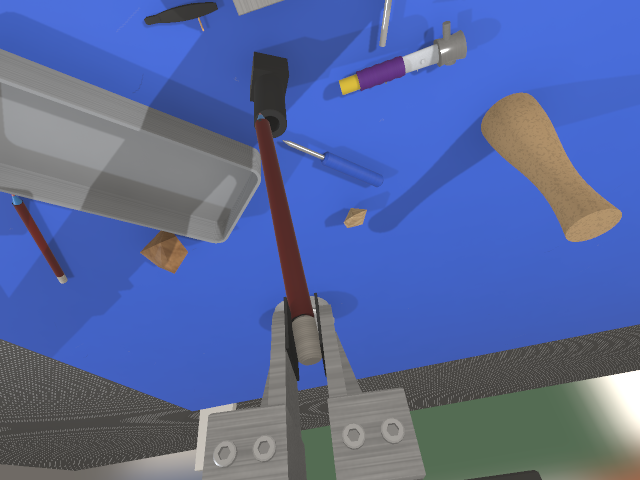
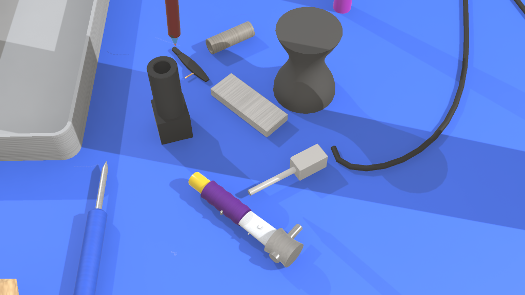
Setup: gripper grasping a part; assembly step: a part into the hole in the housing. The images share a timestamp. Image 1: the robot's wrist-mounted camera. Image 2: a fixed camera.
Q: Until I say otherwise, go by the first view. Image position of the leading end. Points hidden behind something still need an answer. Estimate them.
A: (259, 113)
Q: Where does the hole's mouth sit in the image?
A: (270, 124)
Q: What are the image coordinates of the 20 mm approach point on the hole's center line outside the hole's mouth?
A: (271, 145)
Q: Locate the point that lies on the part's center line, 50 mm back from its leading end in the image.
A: (272, 172)
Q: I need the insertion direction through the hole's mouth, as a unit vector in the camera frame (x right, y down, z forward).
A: [-0.11, -0.78, 0.62]
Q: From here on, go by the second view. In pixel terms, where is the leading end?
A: (175, 45)
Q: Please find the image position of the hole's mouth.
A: (162, 66)
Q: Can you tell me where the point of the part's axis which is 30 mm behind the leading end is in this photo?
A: (172, 11)
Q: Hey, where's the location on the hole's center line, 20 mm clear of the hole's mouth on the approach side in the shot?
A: (157, 43)
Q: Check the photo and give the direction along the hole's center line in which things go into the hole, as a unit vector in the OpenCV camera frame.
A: [0.00, 0.58, 0.82]
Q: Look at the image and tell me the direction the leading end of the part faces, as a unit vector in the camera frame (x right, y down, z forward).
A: [-0.07, 0.51, 0.86]
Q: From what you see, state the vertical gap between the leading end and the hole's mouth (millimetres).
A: 8.3 mm
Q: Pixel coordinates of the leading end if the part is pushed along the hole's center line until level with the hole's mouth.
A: (176, 54)
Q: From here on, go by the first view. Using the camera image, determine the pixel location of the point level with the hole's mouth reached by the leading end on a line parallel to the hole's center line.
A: (259, 105)
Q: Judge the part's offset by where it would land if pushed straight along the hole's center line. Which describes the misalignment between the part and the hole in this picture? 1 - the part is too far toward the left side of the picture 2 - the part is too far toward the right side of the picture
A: 1
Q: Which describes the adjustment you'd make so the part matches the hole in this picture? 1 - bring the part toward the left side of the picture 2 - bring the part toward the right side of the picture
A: 2
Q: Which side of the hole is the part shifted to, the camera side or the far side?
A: The camera side, 12.1 mm.
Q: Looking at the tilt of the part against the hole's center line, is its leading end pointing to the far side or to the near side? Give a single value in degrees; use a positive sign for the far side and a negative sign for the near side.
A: +1
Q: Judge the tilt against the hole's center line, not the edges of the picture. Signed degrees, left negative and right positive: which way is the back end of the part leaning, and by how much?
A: +6°
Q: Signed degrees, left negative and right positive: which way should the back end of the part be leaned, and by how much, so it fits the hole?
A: -6°
